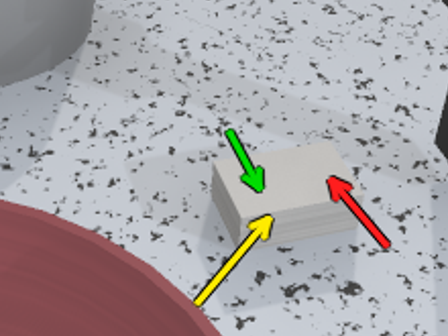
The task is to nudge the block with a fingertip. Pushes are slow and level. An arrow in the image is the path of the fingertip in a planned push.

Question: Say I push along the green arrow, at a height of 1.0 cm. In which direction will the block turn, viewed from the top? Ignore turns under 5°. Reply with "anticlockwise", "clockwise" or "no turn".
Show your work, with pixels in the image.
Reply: The push goes from (229, 132) to (259, 187).
In the image, it goes mostly down.
The center of mass is at (285, 195). Projected to the push's height, it's at (286, 190).
The push's line passes left of the center of mass.
Pushing down, left of the center of mass, turns it counterclockwise.
Answer: anticlockwise
